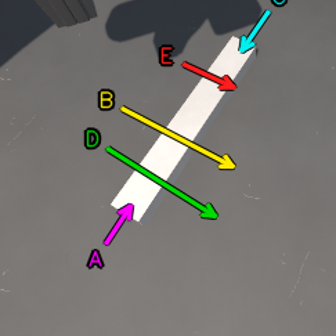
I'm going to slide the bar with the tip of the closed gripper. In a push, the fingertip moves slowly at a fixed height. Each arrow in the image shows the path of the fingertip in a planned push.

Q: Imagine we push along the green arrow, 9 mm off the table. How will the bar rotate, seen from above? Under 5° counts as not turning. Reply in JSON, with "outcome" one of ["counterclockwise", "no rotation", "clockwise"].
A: {"outcome": "counterclockwise"}
